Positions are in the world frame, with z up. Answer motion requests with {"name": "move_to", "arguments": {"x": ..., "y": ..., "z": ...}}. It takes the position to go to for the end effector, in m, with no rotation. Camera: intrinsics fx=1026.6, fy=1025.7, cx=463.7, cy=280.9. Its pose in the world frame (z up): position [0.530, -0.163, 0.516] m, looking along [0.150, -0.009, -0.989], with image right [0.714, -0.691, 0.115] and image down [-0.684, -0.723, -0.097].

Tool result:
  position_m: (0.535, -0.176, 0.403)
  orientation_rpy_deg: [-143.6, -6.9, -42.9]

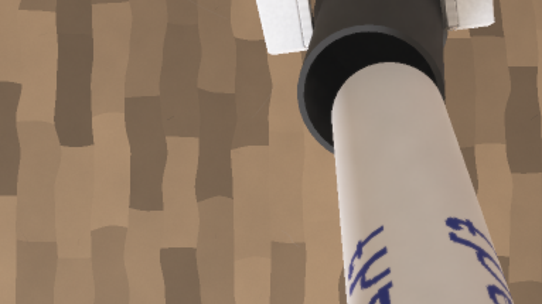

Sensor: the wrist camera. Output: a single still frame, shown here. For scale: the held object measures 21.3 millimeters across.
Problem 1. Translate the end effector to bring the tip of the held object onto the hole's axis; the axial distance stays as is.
{"name": "move_to", "arguments": {"x": 0.534, "y": -0.172, "z": 0.404}}
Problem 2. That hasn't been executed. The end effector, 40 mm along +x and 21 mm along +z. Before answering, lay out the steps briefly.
Now at (0.535, -0.176, 0.403)
Move by (0.040, 0.000, 0.021)
x: 0.535 + 0.040 = 0.575
y: -0.176 + 0.000 = -0.176
z: 0.403 + 0.021 = 0.424
So: {"name": "move_to", "arguments": {"x": 0.575, "y": -0.176, "z": 0.424}}
